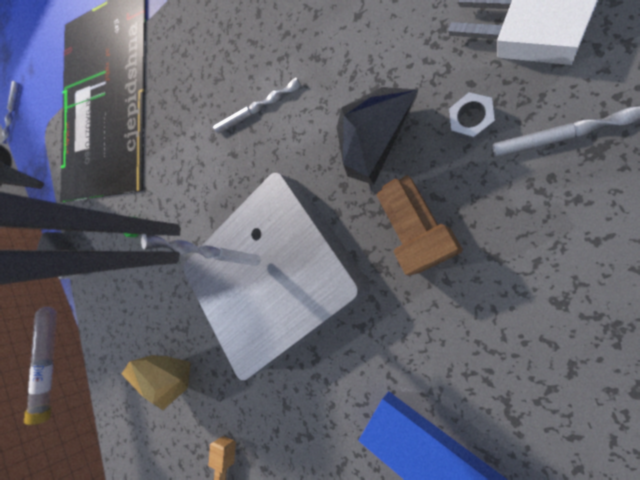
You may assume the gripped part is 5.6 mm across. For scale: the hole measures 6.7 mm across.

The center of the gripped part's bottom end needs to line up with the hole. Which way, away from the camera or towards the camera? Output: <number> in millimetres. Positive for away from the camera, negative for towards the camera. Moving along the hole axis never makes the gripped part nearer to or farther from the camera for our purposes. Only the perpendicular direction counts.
+4
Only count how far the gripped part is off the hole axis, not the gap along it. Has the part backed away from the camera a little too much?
No
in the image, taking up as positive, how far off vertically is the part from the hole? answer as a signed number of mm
-13 mm
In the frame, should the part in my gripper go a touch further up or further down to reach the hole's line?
up
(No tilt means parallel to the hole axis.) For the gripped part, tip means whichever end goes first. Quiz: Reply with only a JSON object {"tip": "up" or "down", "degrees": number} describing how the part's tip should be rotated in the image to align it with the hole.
{"tip": "up", "degrees": 7}
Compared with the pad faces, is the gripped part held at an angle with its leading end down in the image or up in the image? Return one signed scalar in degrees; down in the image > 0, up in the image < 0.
+7
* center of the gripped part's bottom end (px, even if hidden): (257,260)
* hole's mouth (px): (256,234)
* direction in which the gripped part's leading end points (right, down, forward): [0.47, 0.16, 0.87]
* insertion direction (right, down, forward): [0.46, 0.03, 0.89]
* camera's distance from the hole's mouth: 17.9 cm
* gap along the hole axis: 5 mm
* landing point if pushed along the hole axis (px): (262,260)
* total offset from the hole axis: 14 mm
